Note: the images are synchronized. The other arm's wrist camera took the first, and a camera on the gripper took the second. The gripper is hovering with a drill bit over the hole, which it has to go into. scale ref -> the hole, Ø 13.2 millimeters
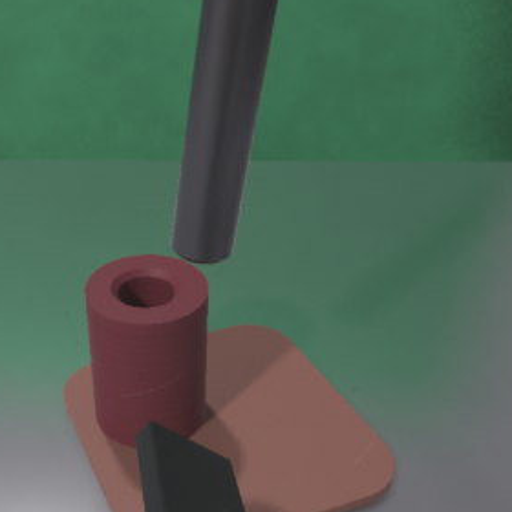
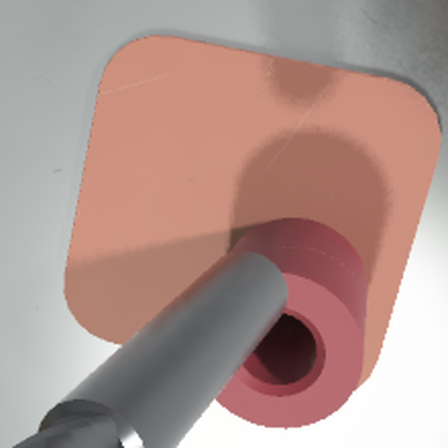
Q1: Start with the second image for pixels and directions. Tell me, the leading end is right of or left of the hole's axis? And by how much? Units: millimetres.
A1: 7.0 mm left
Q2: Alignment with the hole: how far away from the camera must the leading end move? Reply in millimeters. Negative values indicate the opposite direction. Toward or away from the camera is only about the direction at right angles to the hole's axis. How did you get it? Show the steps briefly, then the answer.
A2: The second image: leading end at [248, 288], hole at [275, 351]
The first image: leading end at [200, 252], hole at [146, 287]
Let g be the gap along the axis, d the offset away from the second image's camera, and s the offset to the right in the second image
s ≈ -7.0 mm
In the second image it looks -8.1 mm out along the axis: 0.37 g + 0.93 d + 0.05 s = -8.1
In the first image it looks 6.5 mm out along the axis: 0.83 g + 0.54 d - 0.17 s = 6.5
Solving: g = 15.9 mm, d = -14.7 mm
=> 14.7
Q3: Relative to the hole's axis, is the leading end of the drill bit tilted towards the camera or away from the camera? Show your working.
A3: Leading end at [248, 288]
50 mm back along its center line: [123, 420]
If it were straight, that would be at [191, 429]
The difference has a component of 18.0 px away from the camera
At about 8.25 px/mm, that's 18.0 / 8.25 = 2.2 mm
Its rear end leans asin(2.2 / 50) = 3° that way, so its leading end points towards the camera
=> Towards
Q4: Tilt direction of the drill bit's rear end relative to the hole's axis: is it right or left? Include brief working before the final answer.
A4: Leading end at [248, 288]
50 mm back along its center line: [123, 420]
If it were straight, that would be at [191, 429]
The difference has a component of 68.0 px left
At about 9.4 px/mm, that's 68.0 / 9.4 = 7.2 mm
Its rear end leans asin(7.2 / 50) = 8° that way, so its leading end points right
=> Left
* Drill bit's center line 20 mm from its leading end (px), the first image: [215, 156]
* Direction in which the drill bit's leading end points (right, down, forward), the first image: [-0.06, 0.85, 0.52]
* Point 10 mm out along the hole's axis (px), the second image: [269, 374]
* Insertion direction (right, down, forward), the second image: [0.34, -0.24, 0.91]
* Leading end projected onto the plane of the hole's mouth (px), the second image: [260, 259]
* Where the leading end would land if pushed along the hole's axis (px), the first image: [199, 317]
